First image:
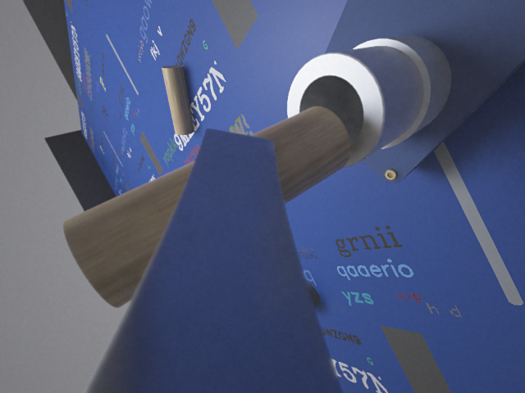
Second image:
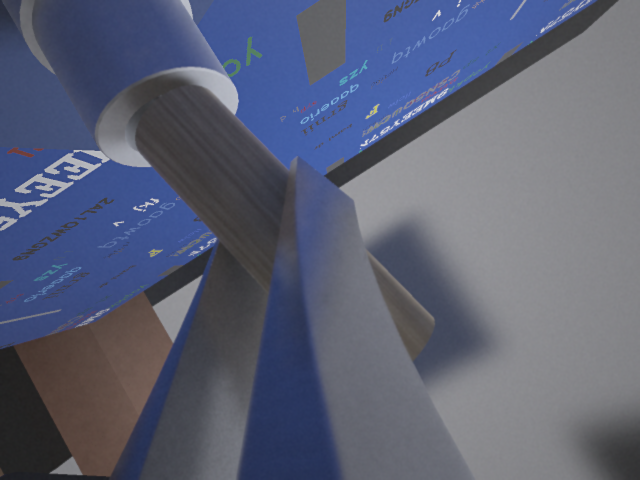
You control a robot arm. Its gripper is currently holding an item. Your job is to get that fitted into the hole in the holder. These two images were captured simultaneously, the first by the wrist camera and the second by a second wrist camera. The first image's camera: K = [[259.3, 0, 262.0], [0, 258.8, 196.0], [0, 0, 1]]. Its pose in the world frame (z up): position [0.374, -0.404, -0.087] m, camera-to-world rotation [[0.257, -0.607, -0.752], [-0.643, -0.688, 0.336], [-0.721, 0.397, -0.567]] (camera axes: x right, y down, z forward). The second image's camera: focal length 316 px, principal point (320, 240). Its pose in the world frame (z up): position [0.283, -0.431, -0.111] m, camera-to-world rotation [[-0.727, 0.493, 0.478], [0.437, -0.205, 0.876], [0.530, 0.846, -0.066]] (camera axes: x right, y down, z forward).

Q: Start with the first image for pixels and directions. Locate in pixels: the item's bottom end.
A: (322, 140)
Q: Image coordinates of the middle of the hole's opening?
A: (328, 115)
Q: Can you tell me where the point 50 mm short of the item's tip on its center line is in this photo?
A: (178, 218)
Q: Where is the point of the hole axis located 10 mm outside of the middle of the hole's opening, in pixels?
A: (308, 123)
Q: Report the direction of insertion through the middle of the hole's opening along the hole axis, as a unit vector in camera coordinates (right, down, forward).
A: [0.72, -0.40, 0.57]
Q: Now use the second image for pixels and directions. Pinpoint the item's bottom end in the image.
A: (180, 126)
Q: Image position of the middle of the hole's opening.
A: (175, 125)
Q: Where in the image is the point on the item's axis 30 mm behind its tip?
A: (267, 218)
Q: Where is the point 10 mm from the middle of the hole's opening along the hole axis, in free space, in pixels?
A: (195, 158)
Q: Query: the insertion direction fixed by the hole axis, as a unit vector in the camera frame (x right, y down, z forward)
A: [-0.53, -0.85, 0.07]
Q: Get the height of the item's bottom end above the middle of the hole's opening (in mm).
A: 5 mm
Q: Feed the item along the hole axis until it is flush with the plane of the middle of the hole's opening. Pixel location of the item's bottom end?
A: (169, 109)
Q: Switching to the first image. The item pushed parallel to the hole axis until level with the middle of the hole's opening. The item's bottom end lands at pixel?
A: (331, 136)
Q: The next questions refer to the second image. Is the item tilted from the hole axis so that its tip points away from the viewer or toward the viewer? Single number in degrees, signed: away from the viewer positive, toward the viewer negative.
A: +4.6
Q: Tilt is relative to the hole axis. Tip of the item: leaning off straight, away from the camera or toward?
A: Away
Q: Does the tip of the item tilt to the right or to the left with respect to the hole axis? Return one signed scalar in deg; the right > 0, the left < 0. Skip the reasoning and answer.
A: -11.1
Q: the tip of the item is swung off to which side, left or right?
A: left
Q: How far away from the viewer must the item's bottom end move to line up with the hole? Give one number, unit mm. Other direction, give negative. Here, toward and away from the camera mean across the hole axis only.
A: +7
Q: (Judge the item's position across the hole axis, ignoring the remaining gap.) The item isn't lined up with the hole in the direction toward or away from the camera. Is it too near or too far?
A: Too near
